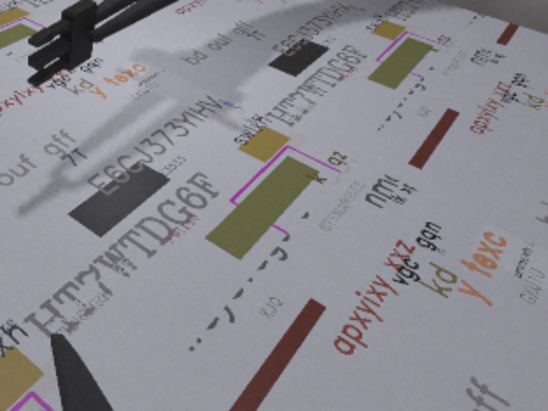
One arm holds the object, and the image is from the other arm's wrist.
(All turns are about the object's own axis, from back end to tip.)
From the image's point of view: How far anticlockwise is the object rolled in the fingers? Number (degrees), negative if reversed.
-15
